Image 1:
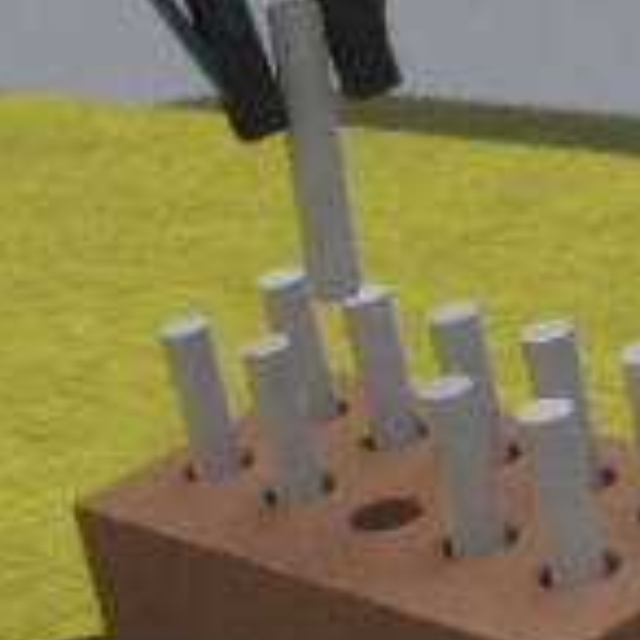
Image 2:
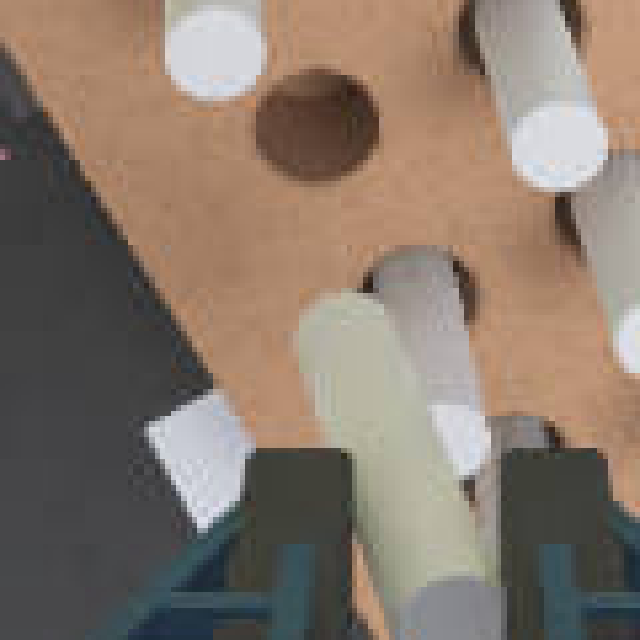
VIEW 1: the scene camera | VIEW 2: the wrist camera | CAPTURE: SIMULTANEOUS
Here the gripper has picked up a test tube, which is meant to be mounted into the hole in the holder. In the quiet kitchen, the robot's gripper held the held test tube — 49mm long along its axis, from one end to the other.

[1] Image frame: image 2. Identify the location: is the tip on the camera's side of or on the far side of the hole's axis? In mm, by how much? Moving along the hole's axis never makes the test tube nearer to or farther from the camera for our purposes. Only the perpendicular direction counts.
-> far side, 0.8 mm
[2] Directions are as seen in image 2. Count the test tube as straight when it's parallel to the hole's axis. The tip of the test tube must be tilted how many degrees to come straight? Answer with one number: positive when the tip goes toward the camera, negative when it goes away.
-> +4°
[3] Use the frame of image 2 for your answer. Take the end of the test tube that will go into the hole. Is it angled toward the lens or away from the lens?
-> Away from the lens
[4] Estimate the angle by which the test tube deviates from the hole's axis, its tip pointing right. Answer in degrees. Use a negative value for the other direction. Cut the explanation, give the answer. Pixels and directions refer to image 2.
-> -6
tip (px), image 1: (335, 295)
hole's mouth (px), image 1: (385, 512)
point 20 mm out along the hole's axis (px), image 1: (360, 404)
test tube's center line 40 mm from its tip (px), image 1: (300, 58)
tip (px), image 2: (342, 333)
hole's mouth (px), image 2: (317, 130)
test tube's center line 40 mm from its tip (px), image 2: (429, 564)
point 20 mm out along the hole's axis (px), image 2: (329, 221)
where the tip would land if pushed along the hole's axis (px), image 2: (317, 137)
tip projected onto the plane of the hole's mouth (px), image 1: (386, 514)
